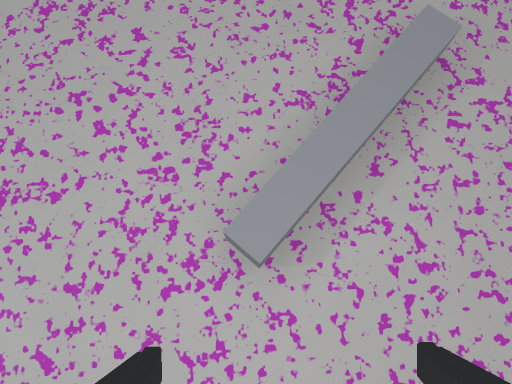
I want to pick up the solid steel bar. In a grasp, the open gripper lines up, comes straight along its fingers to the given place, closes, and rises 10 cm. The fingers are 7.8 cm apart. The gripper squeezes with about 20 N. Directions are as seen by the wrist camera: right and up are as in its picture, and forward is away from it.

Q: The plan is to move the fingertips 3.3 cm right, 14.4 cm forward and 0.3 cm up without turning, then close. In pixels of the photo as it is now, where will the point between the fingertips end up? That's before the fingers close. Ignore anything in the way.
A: (319, 263)

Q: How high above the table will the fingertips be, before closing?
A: 0.7 cm

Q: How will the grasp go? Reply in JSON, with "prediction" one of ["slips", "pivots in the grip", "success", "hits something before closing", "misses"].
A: {"prediction": "hits something before closing"}

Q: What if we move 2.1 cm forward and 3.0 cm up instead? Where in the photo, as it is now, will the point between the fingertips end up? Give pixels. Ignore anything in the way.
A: (284, 253)

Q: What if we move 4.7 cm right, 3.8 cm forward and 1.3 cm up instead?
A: (397, 287)

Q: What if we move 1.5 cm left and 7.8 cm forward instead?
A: (247, 293)

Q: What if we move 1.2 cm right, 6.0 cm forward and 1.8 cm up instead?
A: (304, 265)
